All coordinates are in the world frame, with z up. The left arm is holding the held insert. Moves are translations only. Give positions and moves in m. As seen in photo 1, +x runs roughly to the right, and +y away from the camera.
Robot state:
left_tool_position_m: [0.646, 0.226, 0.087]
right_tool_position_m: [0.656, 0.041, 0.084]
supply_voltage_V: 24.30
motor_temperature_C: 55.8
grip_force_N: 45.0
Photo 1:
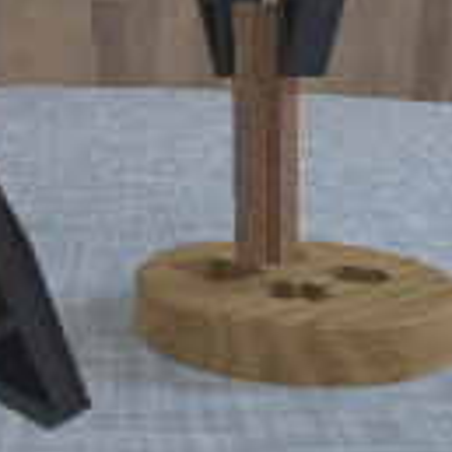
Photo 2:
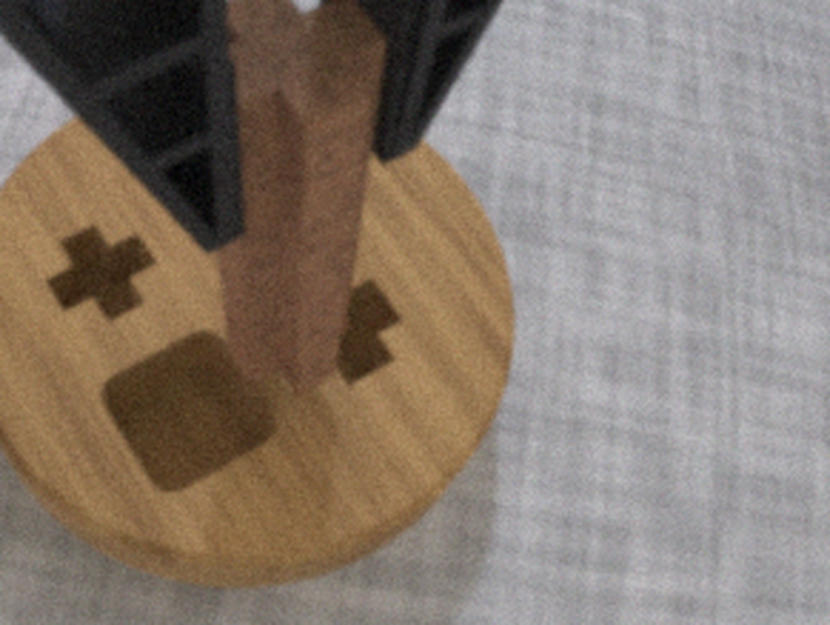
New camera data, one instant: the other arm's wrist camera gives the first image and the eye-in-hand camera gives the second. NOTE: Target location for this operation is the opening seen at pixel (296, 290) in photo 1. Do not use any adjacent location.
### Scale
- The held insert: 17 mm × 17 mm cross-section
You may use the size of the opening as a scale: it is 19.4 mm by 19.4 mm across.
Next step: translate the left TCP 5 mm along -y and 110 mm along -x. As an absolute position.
[0.536, 0.221, 0.087]
